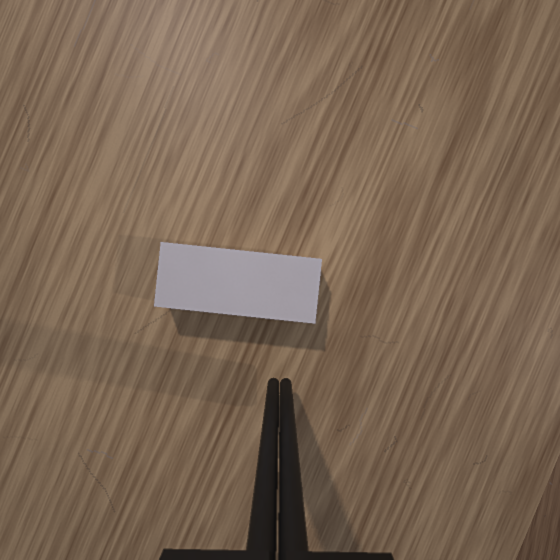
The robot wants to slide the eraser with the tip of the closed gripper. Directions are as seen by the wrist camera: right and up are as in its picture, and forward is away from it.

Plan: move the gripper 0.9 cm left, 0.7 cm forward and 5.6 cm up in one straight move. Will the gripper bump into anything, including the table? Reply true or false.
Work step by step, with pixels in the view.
Path of the gripper's tip: (279, 399) to (256, 258)
Height above the table: 0.8 cm to 0.1 cm
After 2.4 cm, a finger hits the eraser at (275, 319).
Answer: true
